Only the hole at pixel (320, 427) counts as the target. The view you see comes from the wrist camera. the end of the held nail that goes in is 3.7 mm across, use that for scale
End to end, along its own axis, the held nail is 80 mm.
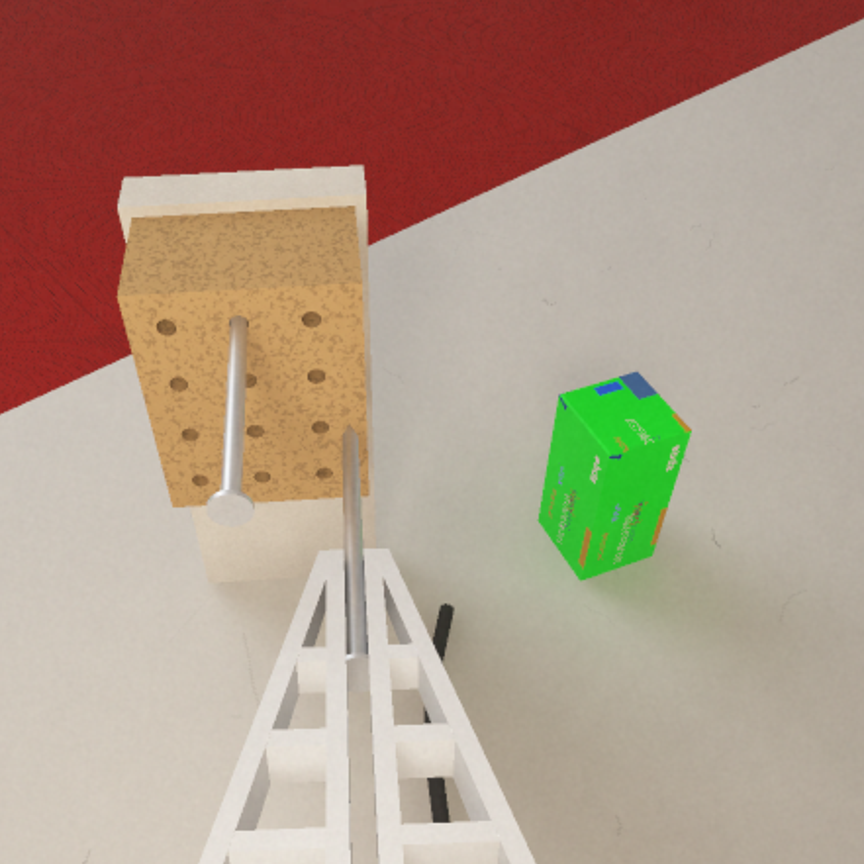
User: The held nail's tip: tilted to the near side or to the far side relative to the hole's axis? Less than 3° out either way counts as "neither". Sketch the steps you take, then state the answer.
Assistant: If it were straight, the held nail would be seen about 42° from end-on
It's seen about 31° from end-on
Its tail end leans 42 - 31 = 11° to the near side, so its tip points to the far side
Answer: Far side
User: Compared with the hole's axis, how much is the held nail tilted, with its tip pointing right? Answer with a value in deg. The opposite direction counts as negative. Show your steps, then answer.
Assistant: Tip at [349, 425]
50 mm back along its center line: [354, 560]
If it were straight, that would be at [361, 597]
The difference has a component of 5.5 px left
At about 5.17 px/mm, that's 5.5 / 5.17 = 1.1 mm
Its tail end leans asin(1.1 / 50) = 1° that way, so its tip points right
Answer: 1
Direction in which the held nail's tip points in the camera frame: [-0.03, -0.61, 0.79]
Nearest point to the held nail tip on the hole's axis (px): [320, 428]
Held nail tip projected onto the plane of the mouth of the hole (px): [349, 424]
